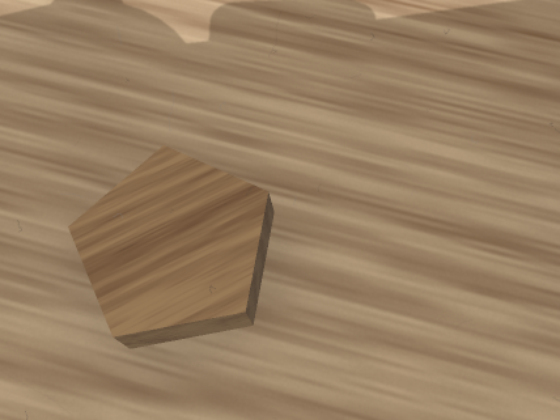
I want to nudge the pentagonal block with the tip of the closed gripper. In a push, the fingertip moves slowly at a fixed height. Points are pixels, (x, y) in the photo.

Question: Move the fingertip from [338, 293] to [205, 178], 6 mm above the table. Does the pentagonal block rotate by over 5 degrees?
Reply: Yes.
